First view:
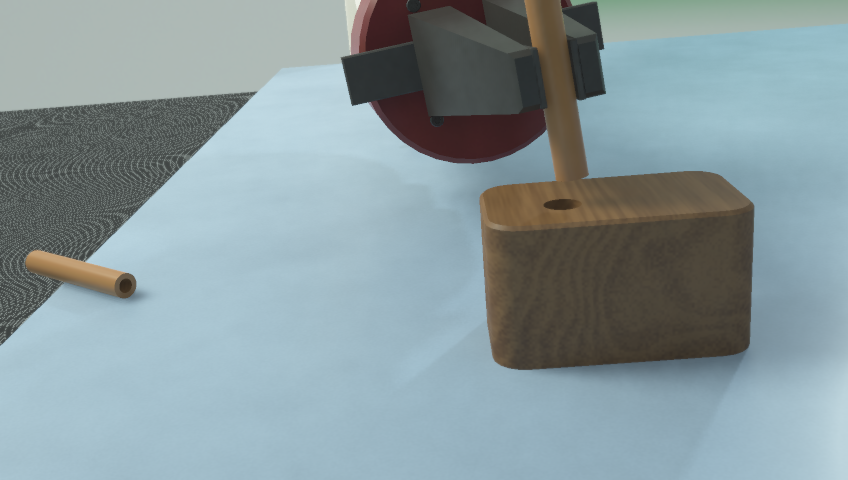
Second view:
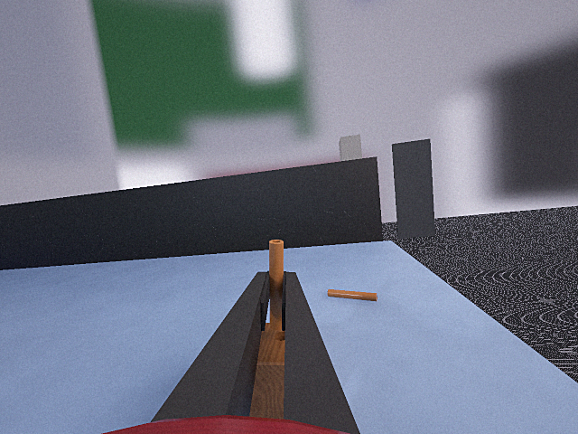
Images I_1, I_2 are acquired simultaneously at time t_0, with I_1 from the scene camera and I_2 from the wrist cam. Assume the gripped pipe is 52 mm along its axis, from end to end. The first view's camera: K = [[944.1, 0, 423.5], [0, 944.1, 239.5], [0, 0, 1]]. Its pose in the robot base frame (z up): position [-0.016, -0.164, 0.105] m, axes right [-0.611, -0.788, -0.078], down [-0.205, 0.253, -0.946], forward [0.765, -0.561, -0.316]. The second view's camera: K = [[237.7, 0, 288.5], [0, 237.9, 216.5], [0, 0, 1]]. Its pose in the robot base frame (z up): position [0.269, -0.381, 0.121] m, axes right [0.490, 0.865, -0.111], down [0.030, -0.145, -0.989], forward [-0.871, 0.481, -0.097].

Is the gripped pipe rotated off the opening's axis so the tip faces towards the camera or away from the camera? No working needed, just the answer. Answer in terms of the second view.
Away

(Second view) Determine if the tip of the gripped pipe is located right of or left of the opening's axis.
Left

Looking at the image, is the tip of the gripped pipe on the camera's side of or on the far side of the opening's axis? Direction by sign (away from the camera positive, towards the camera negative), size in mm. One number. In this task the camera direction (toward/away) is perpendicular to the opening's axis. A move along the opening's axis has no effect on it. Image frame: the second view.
0.0

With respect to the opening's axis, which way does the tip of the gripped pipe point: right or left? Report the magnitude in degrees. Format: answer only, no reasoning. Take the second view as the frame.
Left, 6.3 degrees
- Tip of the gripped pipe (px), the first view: [572, 176]
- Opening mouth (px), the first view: [562, 204]
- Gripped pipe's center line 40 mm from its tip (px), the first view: [544, 14]
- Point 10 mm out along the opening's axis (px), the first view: [561, 165]
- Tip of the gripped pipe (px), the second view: [276, 326]
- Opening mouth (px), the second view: [282, 335]
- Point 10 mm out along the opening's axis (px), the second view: [280, 319]
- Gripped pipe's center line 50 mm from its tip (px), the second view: [276, 245]
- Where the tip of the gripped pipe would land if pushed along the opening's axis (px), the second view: [277, 336]
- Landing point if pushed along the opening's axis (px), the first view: [573, 202]
